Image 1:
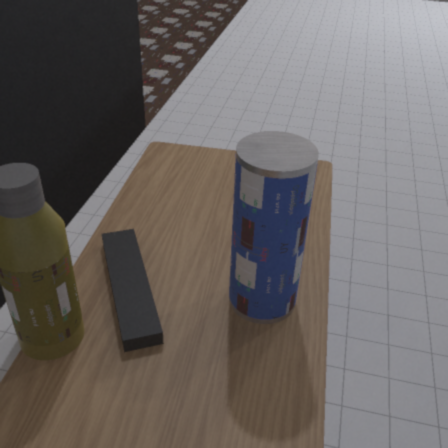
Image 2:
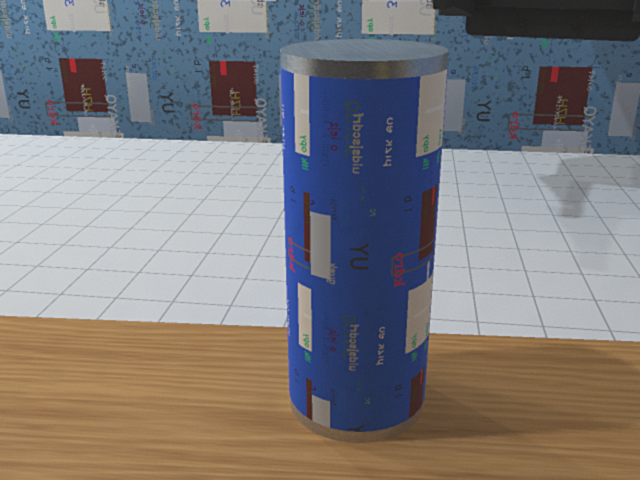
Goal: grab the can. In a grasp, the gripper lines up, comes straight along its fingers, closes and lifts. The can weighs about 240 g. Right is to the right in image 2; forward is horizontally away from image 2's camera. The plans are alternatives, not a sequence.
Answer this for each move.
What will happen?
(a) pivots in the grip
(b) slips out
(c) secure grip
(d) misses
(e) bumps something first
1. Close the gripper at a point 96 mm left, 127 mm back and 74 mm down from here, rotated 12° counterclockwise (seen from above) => b
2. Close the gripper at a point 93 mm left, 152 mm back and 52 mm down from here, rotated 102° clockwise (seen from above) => e
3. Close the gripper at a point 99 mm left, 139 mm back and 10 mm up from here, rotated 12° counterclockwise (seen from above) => d
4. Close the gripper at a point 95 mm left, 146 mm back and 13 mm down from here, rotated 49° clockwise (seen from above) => c
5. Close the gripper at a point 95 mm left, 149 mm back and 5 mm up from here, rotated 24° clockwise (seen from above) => d
